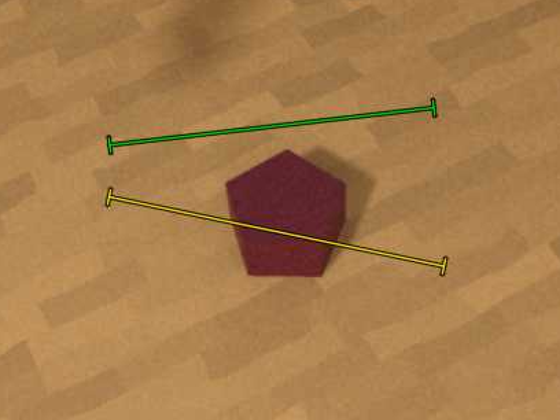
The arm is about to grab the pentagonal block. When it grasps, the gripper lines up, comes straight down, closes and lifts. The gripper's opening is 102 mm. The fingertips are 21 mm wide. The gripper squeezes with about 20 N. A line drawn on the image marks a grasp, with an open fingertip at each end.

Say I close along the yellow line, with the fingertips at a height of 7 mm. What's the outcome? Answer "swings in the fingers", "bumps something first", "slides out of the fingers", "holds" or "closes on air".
holds
